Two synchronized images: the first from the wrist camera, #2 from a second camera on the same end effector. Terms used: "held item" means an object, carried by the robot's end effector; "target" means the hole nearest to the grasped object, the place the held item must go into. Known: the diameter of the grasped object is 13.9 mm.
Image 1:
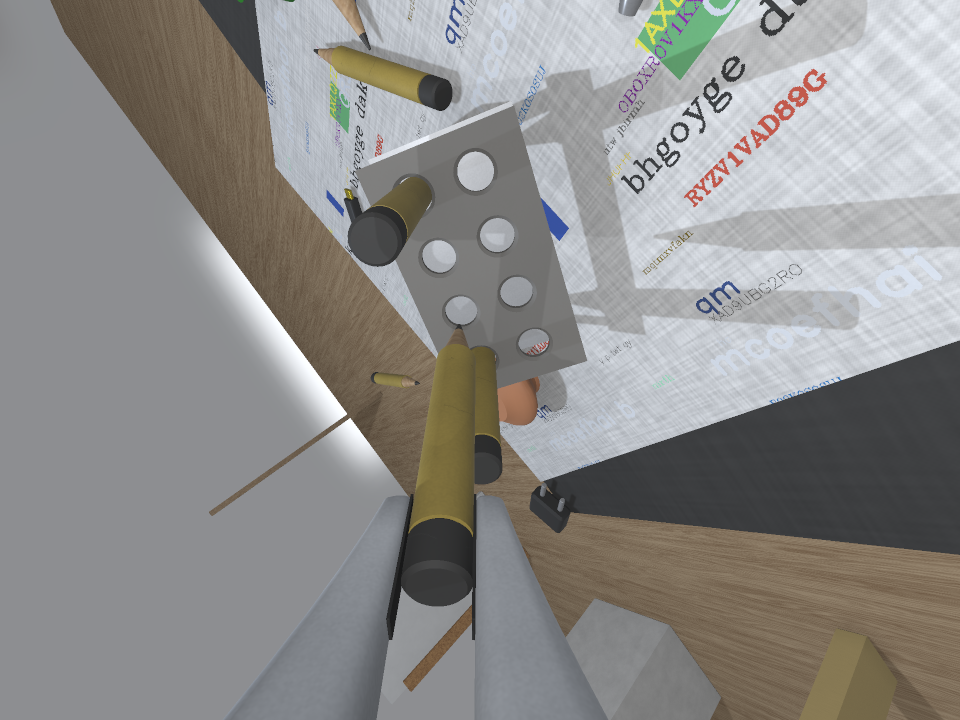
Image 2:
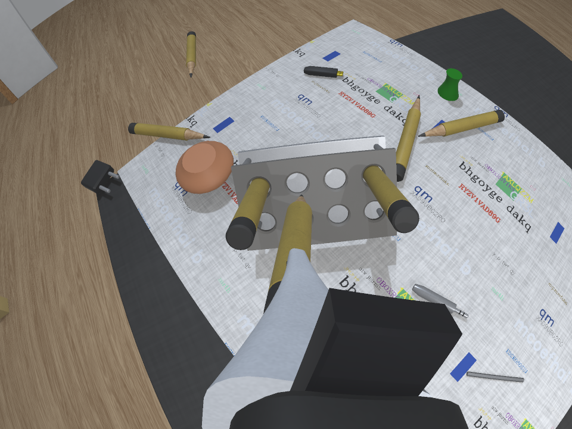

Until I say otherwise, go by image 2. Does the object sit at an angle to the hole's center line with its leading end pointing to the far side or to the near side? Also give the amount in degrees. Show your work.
If it were straight, the object would be seen about 19° from end-on
It's seen about 19° from end-on
Its tail end leans 19 - 19 = 0°
Answer: 0 degrees

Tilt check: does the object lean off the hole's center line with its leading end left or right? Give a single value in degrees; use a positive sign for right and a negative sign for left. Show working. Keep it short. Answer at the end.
Leading end at (301, 195)
50 mm back along its center line: (297, 228)
If it were straight, that would be at (301, 229)
The difference has a component of 4.1 px left
At about 2.05 px/mm, that's 4.1 / 2.05 = 2.0 mm
Its tail end leans asin(2.0 / 50) = 2° that way, so its leading end points right
Answer: 2
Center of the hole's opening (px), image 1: (461, 312)
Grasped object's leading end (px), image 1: (459, 325)
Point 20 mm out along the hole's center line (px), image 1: (459, 330)
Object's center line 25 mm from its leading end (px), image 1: (456, 354)
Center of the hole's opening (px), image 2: (297, 183)
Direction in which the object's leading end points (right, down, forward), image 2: [0.09, -0.38, 0.92]
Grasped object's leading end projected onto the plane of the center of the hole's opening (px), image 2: (301, 185)
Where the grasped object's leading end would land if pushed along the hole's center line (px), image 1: (461, 306)

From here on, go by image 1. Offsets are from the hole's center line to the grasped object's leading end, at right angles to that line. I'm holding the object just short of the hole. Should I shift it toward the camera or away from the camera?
I should shift it away from the camera.

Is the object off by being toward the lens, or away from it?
Toward the lens, 3.2 mm.
